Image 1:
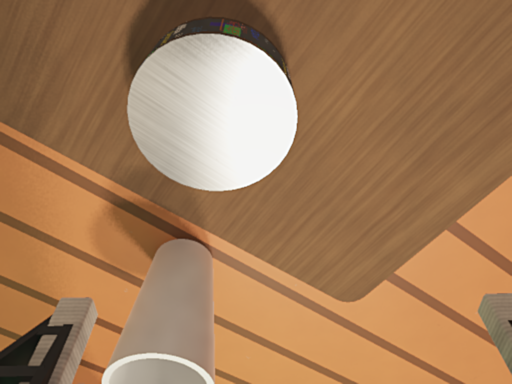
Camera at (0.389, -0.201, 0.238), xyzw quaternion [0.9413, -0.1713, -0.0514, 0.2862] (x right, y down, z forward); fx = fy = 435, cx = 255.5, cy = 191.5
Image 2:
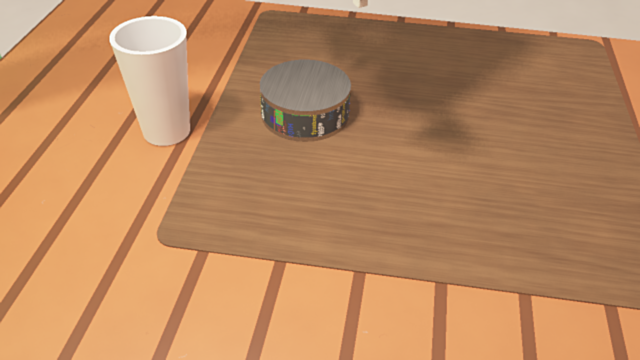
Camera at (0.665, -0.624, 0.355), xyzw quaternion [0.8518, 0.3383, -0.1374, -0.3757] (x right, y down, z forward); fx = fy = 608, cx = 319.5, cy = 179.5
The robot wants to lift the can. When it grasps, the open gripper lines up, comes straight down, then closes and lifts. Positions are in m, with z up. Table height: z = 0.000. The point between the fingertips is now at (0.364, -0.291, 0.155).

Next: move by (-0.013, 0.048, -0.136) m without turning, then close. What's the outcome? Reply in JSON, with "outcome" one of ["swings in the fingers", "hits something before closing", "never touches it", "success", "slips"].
{"outcome": "slips"}

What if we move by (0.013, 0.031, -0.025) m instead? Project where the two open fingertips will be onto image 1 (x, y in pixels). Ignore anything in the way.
(101, 155) and (479, 151)

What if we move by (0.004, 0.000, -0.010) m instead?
(116, 276) and (477, 272)

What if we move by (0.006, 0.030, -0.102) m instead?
(141, 76) and (386, 73)

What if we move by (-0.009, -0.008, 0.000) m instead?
(82, 330) and (447, 327)

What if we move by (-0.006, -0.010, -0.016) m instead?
(110, 291) and (441, 288)
